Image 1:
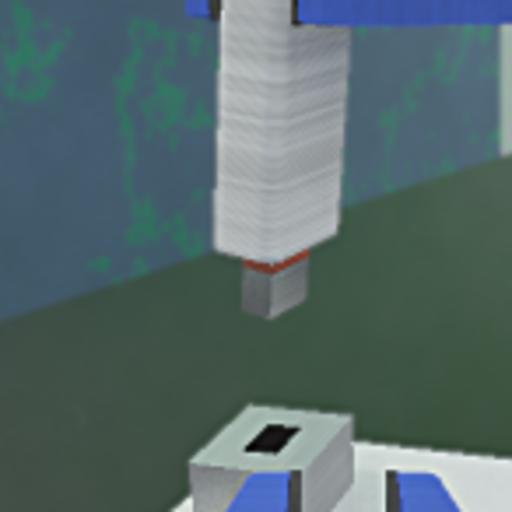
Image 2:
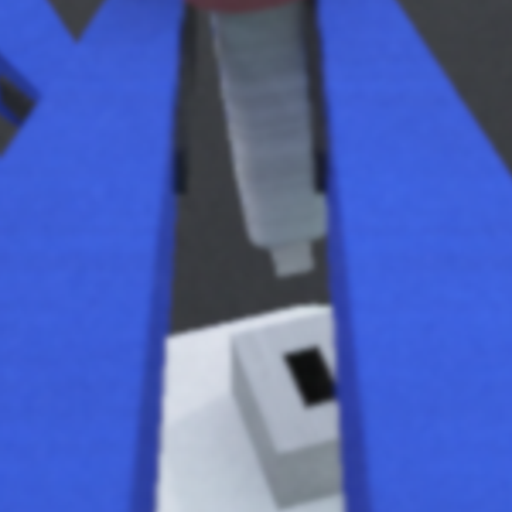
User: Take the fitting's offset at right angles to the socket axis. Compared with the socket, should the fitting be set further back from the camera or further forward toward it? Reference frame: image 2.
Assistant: Further forward
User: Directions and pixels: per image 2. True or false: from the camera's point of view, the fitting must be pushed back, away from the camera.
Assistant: False
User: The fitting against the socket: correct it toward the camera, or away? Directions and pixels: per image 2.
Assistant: toward the camera
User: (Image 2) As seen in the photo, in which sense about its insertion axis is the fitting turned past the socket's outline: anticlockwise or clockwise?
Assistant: clockwise
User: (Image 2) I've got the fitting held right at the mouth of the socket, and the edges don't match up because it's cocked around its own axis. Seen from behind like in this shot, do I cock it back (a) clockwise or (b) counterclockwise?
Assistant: b
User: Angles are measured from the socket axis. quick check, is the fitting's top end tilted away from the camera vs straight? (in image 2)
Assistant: no
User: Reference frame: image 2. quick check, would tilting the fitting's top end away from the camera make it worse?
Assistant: no
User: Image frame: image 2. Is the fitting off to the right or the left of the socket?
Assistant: It's off to the left.
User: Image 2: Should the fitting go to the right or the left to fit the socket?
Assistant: It should go to the right.
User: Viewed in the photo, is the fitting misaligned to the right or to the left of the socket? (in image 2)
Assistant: Left
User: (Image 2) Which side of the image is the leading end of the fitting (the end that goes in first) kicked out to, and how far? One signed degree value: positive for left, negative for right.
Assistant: -7°
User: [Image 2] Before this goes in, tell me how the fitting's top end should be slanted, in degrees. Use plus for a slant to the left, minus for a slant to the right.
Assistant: -7°
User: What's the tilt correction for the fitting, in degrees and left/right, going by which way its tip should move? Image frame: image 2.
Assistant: 7° left
